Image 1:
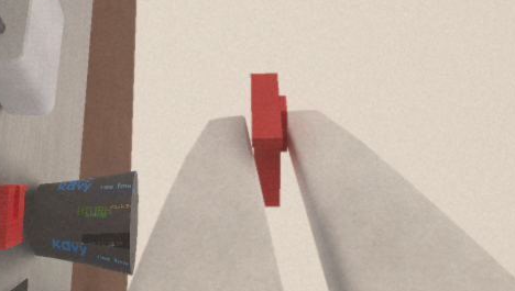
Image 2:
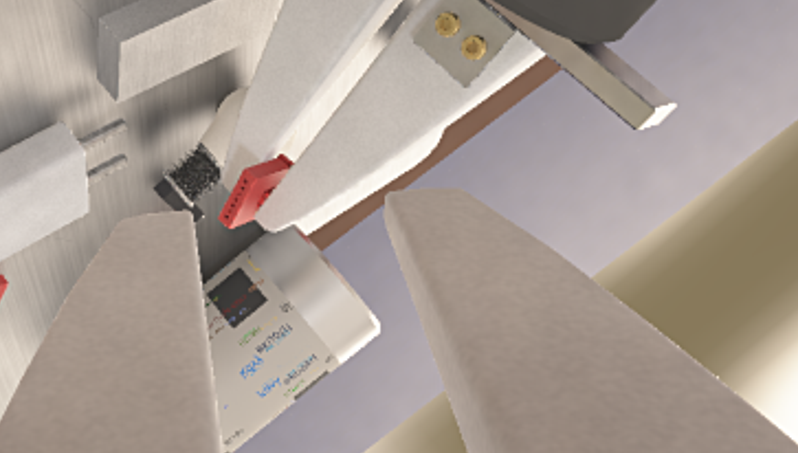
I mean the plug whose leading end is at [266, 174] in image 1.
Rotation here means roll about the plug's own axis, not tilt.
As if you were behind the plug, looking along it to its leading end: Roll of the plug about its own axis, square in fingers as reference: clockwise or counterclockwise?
Clockwise
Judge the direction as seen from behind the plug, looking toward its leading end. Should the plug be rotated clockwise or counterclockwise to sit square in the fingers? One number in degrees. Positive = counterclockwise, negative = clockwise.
6
